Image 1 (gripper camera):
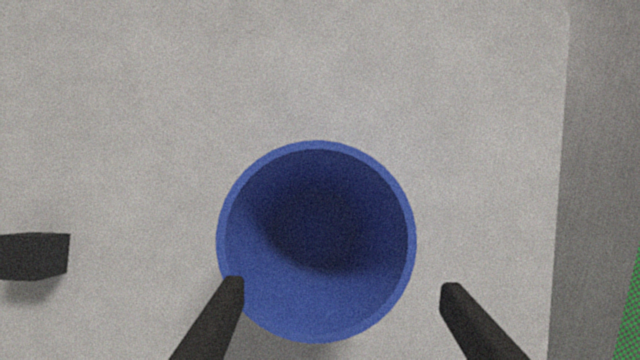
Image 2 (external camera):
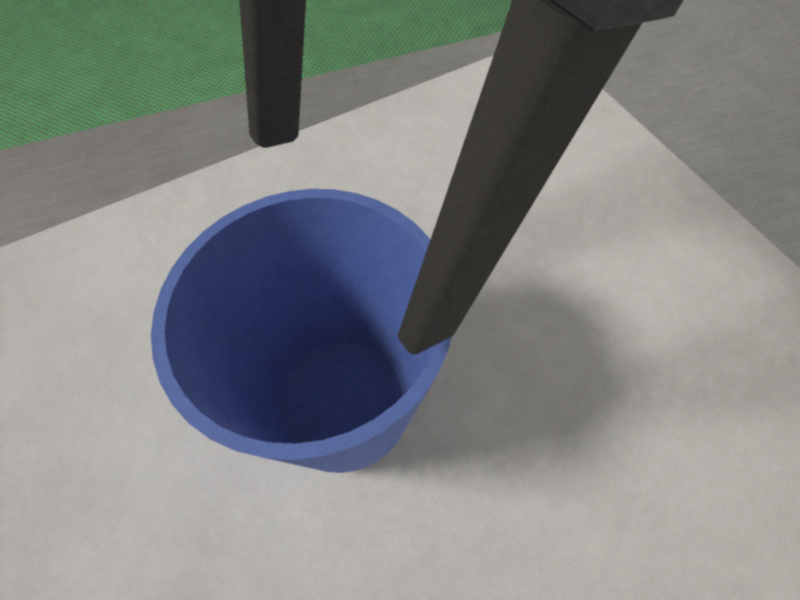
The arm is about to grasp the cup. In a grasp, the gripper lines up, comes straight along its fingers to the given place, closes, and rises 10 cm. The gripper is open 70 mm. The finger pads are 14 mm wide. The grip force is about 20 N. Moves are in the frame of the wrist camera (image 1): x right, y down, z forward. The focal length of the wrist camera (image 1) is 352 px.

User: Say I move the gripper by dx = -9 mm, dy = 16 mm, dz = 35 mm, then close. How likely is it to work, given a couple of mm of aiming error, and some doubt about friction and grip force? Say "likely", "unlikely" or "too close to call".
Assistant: too close to call

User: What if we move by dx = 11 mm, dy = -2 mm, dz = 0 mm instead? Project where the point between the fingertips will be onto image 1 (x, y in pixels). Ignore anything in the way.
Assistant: [373, 289]

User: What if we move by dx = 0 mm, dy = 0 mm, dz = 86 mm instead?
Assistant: [333, 248]

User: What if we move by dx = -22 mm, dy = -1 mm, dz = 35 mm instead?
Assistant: [289, 268]

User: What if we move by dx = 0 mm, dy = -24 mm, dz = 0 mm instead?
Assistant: [342, 227]
